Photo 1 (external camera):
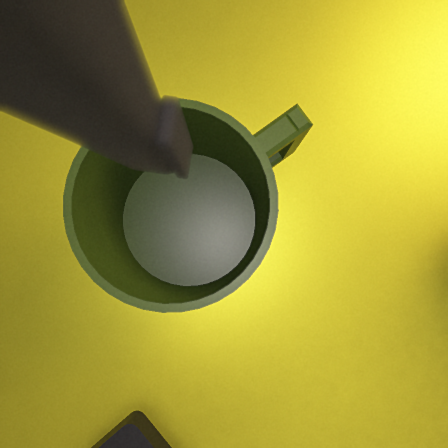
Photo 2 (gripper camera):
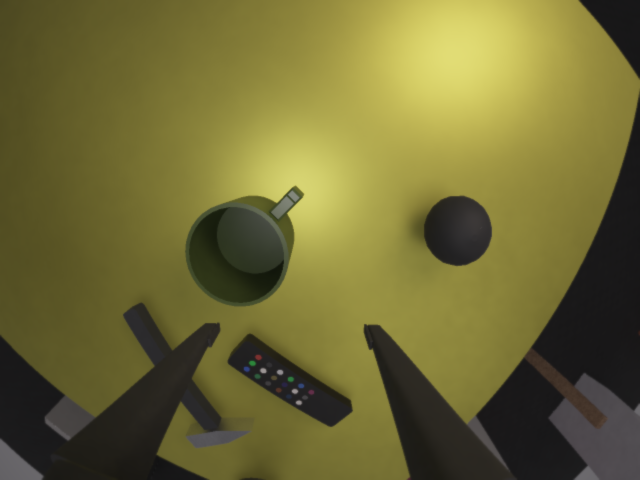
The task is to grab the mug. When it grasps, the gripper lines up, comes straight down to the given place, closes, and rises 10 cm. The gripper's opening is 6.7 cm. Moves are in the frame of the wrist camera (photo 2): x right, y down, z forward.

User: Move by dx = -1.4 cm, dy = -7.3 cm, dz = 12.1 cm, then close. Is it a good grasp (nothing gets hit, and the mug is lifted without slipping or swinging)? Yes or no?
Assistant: No

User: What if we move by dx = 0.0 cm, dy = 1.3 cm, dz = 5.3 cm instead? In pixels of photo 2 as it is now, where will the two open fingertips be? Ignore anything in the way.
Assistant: (247, 323) and (351, 323)

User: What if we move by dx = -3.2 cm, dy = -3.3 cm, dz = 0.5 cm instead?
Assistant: (162, 256) and (293, 257)

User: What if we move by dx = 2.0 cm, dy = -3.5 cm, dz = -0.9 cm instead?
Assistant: (256, 253) and (414, 253)

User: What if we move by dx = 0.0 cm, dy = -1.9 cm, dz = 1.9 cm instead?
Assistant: (230, 281) and (359, 282)

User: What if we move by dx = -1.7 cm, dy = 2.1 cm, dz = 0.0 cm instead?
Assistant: (191, 364) and (325, 370)

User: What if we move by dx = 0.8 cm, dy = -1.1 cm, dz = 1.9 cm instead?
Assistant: (244, 297) and (373, 297)

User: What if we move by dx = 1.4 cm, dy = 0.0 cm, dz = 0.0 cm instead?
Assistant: (249, 328) and (393, 326)

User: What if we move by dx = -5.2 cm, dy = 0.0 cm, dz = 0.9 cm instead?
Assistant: (139, 314) and (255, 322)
